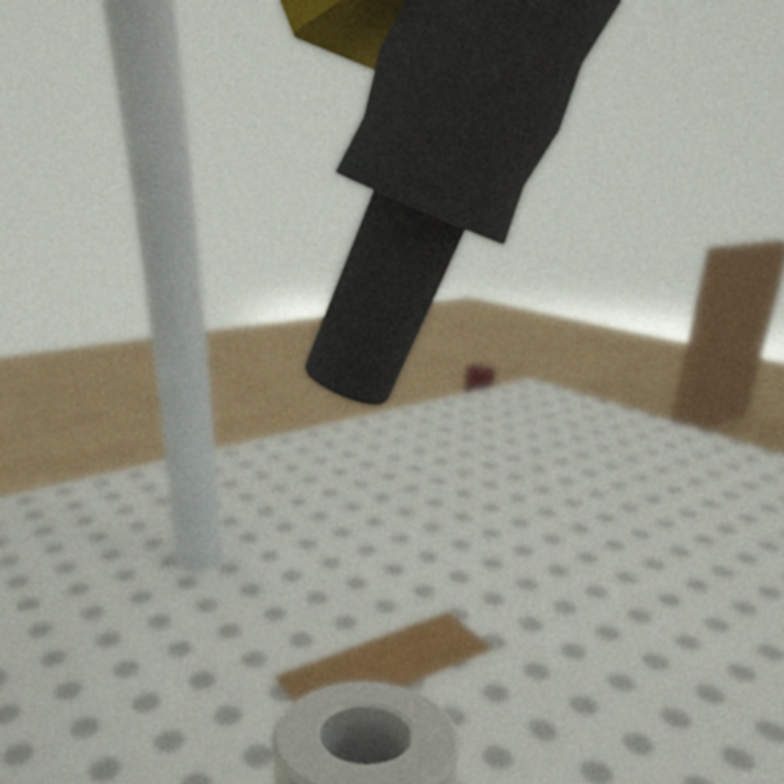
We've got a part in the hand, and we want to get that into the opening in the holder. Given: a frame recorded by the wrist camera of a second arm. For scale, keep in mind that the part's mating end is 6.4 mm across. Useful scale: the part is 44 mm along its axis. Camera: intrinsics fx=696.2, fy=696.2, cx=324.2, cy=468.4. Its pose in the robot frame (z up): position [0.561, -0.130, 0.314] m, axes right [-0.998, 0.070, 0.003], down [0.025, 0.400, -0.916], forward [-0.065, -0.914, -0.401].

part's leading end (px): (345, 384)
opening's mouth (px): (365, 730)
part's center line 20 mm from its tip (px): (472, 84)
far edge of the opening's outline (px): (364, 704)
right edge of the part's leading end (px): (387, 401)
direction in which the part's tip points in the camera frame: [-0.37, 0.85, 0.39]
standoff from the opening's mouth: 27.7 mm
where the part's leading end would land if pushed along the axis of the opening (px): (349, 725)
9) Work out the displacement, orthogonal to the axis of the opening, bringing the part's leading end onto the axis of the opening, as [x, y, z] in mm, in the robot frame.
[-1.2, 0.8, 0.1]
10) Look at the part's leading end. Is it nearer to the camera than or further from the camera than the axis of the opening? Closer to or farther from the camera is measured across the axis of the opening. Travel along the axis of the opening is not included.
further
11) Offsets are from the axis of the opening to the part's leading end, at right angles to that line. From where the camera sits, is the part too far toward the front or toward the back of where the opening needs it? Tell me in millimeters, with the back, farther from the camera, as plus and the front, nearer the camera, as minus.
+0.7 mm
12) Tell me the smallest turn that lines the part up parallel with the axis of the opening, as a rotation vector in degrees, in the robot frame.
[10, 22, 3]
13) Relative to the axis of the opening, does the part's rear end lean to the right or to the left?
right
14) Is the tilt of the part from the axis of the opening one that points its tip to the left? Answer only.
yes
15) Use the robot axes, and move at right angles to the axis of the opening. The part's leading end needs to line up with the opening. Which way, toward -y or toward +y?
+y
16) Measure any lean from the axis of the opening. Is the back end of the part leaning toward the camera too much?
Yes
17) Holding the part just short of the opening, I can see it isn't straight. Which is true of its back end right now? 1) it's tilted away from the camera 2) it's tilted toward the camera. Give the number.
2
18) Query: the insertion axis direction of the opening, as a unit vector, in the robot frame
[-0.01, 0.14, -0.99]
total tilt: 24 deg
